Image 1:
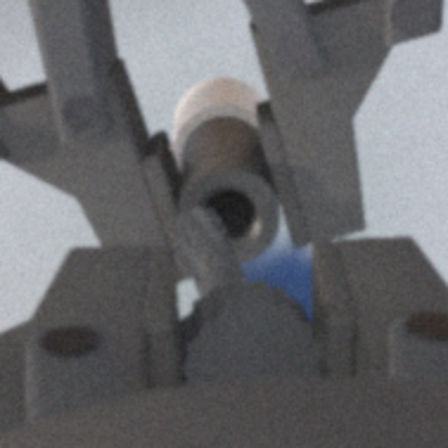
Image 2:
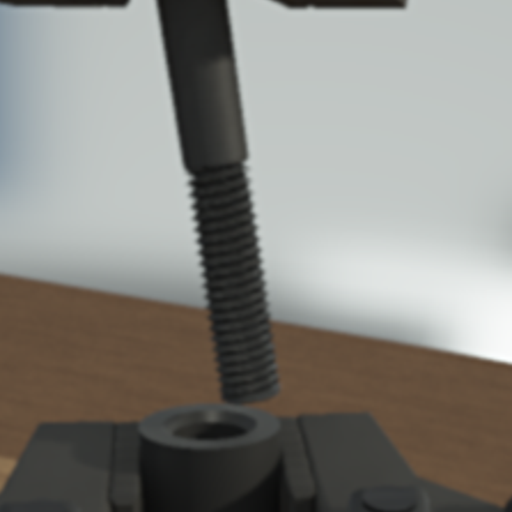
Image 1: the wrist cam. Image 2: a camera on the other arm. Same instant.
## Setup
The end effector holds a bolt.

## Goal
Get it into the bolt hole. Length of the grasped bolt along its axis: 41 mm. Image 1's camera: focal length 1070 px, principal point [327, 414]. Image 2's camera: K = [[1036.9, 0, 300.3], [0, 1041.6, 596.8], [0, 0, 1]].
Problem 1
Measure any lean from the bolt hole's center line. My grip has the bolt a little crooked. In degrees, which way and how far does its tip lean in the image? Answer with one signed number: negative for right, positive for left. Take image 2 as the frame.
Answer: -8°
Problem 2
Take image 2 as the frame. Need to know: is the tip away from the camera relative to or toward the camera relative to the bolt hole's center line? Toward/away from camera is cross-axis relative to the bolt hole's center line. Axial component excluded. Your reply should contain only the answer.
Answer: toward
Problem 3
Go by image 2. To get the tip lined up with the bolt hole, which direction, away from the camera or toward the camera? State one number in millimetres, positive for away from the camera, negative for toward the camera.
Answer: 1
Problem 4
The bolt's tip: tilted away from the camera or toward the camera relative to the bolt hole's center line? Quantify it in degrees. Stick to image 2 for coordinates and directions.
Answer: toward, 1 degree
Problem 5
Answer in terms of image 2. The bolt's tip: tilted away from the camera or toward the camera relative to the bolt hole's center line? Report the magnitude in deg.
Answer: toward, 1 degree
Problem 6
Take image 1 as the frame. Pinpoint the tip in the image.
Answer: [199, 226]
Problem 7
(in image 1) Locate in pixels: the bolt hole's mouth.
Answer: [230, 217]
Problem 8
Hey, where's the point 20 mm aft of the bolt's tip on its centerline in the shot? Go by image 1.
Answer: [222, 286]
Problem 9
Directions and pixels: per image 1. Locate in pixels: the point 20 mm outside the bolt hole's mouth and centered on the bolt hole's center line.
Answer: [234, 277]
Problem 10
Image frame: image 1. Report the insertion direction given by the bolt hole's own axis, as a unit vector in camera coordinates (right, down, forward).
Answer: [-0.10, -0.51, 0.85]
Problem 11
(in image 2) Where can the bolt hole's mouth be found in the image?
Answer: [209, 424]
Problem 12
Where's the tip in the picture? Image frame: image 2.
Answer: [251, 395]
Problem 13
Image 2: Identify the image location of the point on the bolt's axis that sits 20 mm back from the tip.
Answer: [217, 169]
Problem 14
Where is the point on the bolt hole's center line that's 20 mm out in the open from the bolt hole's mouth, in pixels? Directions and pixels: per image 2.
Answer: [202, 205]
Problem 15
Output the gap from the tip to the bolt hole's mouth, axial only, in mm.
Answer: 3 mm
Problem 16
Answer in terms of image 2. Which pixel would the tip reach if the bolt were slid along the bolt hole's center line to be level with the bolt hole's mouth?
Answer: [251, 427]
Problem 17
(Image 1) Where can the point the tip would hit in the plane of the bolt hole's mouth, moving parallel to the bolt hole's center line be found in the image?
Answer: [199, 218]
